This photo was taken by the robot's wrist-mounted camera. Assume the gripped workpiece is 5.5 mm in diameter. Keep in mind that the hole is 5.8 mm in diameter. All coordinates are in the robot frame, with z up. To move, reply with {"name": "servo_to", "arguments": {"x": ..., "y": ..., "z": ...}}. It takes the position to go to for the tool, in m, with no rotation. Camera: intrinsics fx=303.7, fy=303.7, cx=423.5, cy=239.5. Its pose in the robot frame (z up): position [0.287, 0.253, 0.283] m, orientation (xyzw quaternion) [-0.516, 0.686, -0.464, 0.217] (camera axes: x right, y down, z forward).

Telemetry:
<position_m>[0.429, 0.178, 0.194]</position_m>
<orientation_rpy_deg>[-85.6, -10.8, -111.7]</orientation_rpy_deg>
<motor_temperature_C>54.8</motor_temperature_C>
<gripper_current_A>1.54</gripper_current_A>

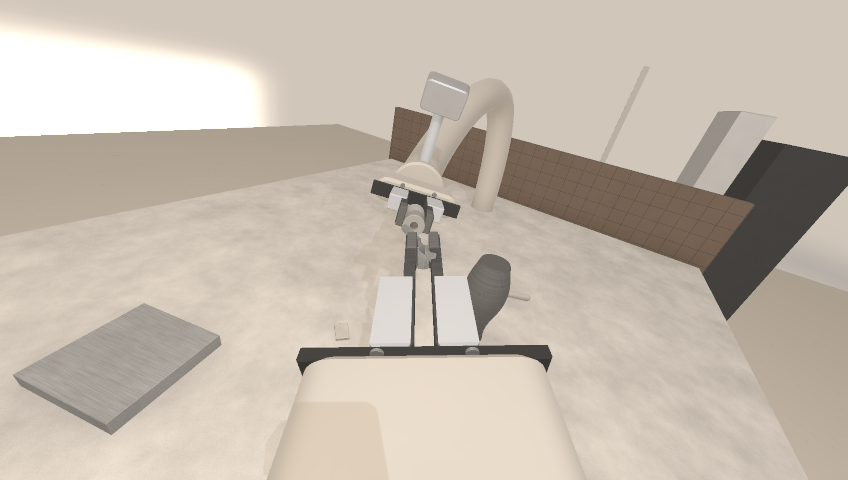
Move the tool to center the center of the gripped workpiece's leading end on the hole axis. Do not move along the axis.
{"name": "servo_to", "arguments": {"x": 0.427, "y": 0.172, "z": 0.195}}
